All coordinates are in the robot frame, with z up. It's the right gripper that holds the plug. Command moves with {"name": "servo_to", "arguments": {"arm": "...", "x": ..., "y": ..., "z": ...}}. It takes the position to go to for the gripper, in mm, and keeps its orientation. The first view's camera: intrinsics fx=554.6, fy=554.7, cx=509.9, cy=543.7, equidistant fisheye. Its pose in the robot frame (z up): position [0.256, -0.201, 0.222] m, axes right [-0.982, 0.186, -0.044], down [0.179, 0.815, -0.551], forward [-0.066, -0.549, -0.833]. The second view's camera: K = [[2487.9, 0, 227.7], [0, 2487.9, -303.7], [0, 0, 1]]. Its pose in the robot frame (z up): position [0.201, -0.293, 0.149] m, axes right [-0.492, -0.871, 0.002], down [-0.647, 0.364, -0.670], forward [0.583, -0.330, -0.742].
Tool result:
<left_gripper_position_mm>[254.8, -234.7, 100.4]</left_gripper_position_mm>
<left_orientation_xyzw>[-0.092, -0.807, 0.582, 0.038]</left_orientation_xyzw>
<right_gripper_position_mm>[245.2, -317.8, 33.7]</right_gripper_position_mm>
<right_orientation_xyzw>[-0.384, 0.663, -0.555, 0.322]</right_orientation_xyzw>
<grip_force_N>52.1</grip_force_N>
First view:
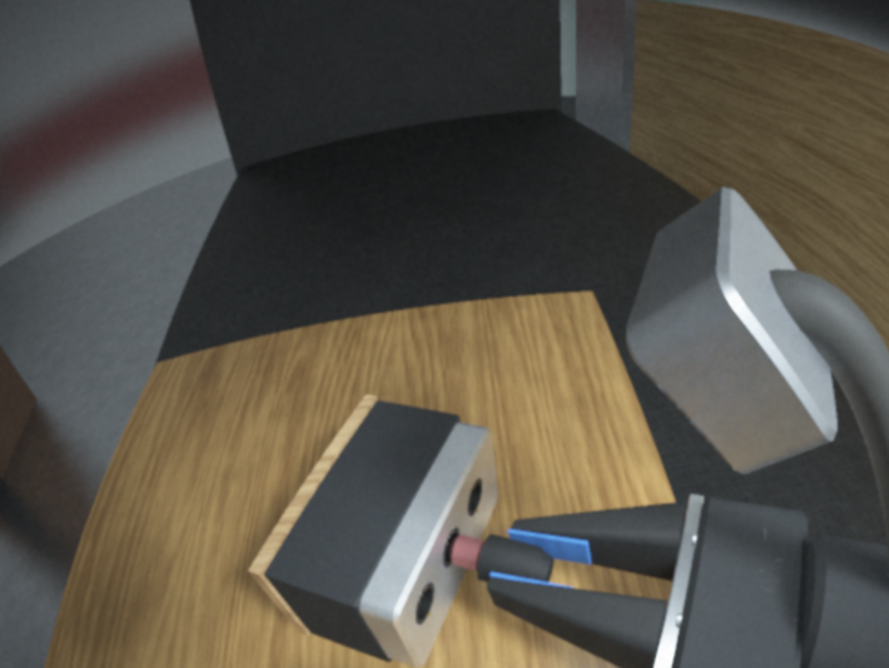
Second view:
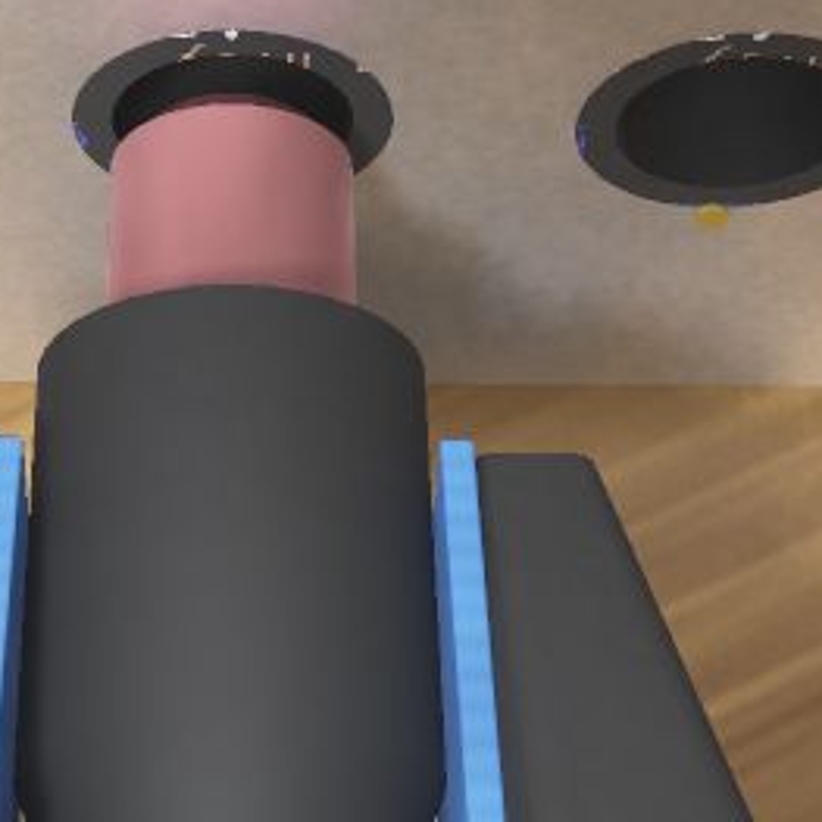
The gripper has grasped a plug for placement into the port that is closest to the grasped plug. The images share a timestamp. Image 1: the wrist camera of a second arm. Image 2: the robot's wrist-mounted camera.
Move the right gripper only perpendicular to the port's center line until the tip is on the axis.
{"name": "servo_to", "arguments": {"arm": "right", "x": 245.2, "y": -317.8, "z": 33.8}}
